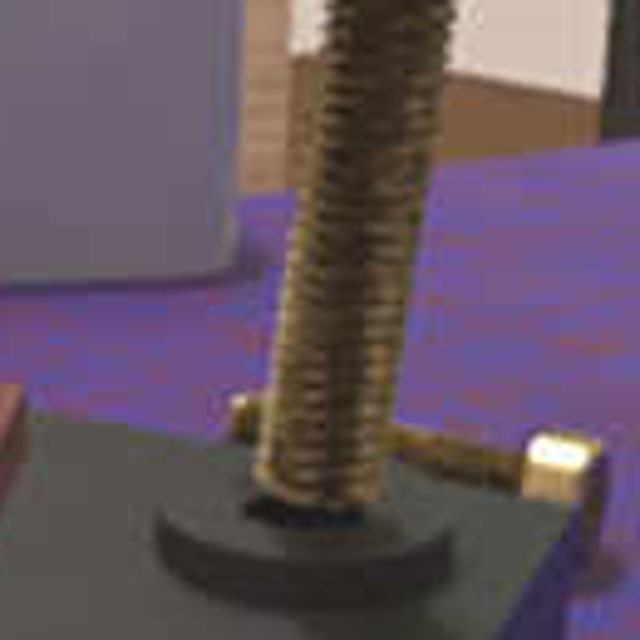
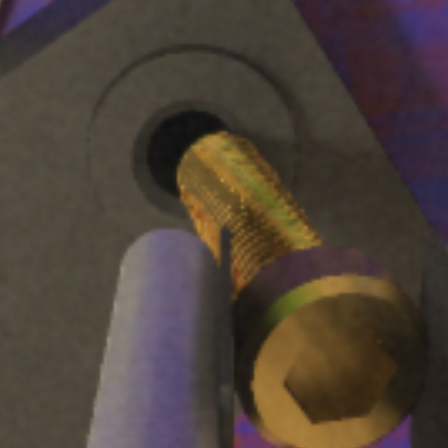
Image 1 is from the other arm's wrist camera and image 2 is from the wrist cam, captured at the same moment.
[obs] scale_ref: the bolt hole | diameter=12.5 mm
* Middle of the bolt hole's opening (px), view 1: (306, 495)
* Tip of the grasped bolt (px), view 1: (319, 481)
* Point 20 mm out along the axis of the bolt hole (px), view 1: (317, 292)
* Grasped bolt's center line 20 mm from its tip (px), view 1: (349, 282)
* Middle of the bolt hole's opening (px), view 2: (193, 160)
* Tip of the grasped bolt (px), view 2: (220, 175)
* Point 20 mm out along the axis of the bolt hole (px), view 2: (199, 213)
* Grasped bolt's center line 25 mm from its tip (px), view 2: (261, 244)
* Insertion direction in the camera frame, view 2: [-0.06, -0.45, 0.89]
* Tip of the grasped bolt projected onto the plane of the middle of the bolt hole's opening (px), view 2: (218, 168)
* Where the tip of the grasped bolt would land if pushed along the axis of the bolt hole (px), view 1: (317, 510)

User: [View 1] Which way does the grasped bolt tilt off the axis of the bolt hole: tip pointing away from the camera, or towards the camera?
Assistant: Away

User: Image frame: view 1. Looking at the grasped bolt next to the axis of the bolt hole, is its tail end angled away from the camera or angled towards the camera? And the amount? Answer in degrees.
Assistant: 6° towards

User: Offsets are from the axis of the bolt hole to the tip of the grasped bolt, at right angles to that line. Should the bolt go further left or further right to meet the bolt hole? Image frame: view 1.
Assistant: left

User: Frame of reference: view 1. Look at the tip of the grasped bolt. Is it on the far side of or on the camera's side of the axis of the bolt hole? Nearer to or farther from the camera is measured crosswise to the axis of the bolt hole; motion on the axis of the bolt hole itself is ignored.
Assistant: Camera's side

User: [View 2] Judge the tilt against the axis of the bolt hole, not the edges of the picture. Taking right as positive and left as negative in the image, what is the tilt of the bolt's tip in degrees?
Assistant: -8°
